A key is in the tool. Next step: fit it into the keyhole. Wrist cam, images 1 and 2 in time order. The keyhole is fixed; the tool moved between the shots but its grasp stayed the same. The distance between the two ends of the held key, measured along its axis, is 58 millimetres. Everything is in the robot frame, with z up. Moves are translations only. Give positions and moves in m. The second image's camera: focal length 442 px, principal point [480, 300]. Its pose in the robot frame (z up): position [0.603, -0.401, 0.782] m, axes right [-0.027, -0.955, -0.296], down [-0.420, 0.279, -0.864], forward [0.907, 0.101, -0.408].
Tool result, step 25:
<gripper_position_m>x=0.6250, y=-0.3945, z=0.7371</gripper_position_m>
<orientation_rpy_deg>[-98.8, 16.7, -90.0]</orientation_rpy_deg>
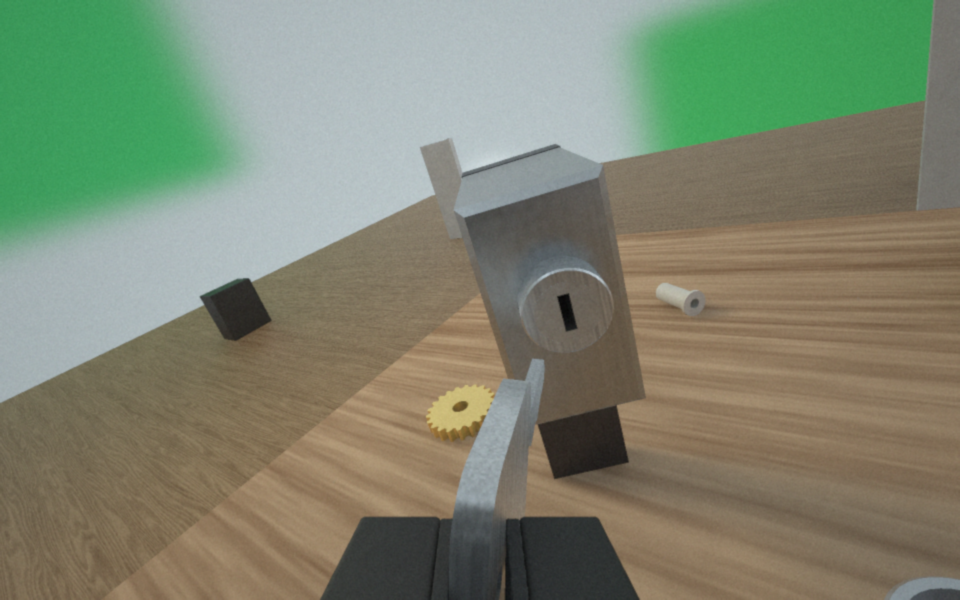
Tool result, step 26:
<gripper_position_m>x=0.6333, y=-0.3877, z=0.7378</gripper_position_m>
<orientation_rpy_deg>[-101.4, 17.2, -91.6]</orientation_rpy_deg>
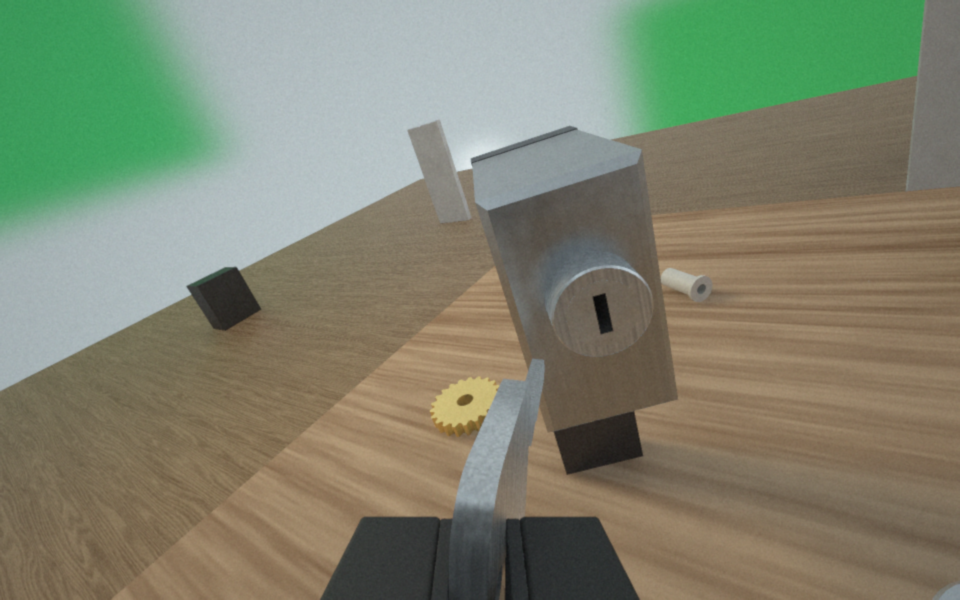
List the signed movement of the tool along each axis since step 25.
x=0.0083, y=0.0068, z=0.0007

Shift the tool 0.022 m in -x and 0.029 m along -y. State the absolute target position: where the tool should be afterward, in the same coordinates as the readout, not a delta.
x=0.6113, y=-0.4167, z=0.7378
